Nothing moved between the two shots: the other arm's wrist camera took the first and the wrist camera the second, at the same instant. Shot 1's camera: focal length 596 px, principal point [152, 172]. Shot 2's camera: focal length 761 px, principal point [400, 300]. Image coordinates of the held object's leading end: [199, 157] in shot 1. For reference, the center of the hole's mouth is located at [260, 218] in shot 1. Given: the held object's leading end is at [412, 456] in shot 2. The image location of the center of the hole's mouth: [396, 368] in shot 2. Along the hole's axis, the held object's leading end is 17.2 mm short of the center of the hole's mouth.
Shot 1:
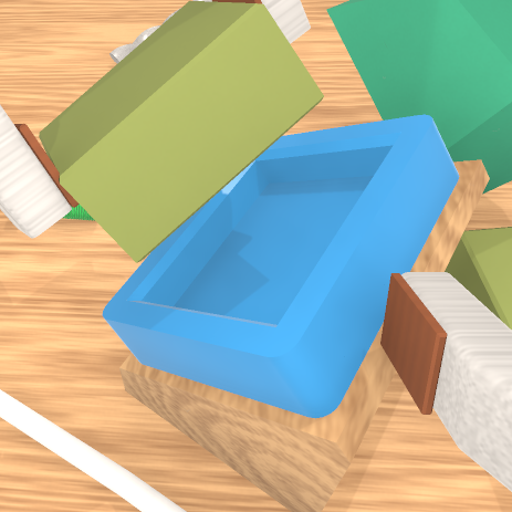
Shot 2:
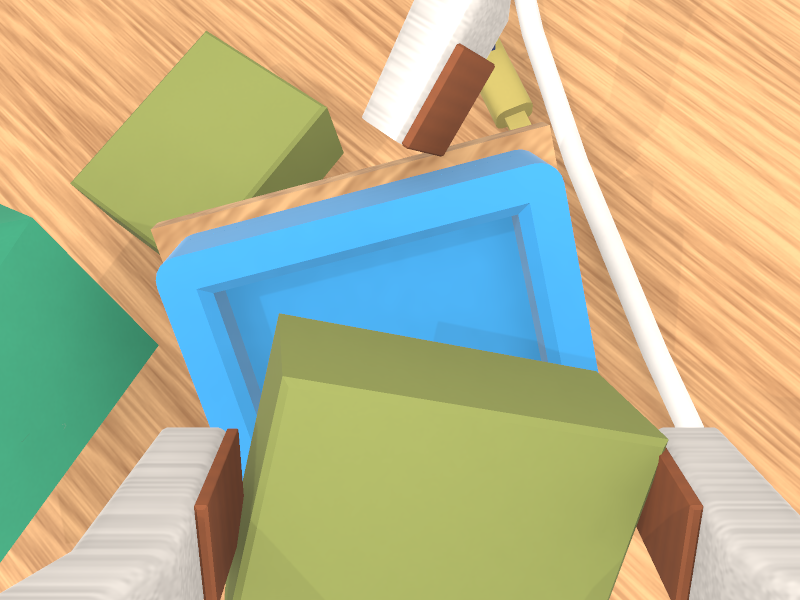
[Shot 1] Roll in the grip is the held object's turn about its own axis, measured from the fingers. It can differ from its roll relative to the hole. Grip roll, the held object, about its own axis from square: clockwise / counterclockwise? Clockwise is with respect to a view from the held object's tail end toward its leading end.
clockwise
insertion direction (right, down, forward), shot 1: [0.54, 0.77, 0.34]
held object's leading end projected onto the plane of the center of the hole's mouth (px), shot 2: [405, 401]
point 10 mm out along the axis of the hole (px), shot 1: [236, 182]
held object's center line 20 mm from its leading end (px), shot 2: [443, 539]
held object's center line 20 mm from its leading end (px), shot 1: [140, 85]
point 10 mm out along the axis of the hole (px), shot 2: [399, 396]
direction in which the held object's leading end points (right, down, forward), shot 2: [-0.17, -0.30, 0.94]
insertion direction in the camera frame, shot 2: [-0.05, -0.33, 0.94]
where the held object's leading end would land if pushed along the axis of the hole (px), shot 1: [239, 218]
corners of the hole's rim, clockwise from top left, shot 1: [251, 155], [390, 138], [273, 317], [136, 295]
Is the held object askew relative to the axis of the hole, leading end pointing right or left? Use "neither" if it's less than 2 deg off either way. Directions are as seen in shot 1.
right
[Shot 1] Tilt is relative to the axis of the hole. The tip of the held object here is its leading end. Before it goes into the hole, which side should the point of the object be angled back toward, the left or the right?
It should be angled back toward the left.
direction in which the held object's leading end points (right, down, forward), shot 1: [0.60, 0.70, 0.39]
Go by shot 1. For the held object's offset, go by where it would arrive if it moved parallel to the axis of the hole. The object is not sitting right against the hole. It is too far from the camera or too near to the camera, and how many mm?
Too far from the camera, by 4.8 mm.
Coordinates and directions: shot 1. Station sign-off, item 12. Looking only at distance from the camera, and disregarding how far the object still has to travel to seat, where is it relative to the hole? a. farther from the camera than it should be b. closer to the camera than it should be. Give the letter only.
a
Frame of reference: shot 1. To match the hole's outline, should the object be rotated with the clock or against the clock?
against
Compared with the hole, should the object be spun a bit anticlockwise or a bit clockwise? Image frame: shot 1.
anticlockwise
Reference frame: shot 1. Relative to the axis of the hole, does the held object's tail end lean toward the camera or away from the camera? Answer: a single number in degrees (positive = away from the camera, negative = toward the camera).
-4
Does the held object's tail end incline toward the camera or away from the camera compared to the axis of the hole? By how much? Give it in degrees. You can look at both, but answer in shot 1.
toward, 4 deg
